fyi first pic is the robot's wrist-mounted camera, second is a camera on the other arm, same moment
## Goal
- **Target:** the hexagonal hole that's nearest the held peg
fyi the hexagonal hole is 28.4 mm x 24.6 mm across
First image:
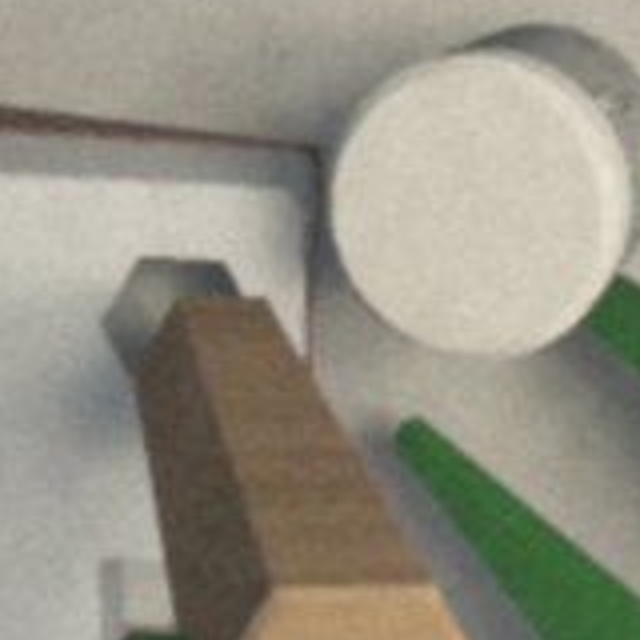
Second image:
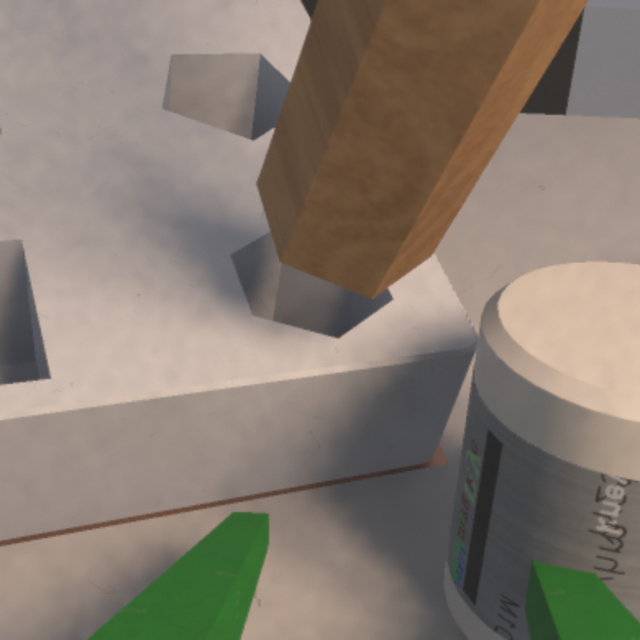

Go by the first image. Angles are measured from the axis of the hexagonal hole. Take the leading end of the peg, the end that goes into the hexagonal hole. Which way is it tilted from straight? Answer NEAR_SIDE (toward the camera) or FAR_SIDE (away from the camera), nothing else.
FAR_SIDE

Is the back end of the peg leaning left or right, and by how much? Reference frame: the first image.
Right, 9.2°

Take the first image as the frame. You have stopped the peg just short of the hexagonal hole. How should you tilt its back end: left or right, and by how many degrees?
Left, 9.2°

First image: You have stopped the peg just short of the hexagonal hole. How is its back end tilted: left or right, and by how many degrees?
Right, 9.2°

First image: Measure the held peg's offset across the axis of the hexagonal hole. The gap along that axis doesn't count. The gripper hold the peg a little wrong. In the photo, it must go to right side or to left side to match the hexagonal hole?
Left side

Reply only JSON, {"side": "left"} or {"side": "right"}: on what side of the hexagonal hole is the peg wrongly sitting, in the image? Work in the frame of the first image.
{"side": "right"}
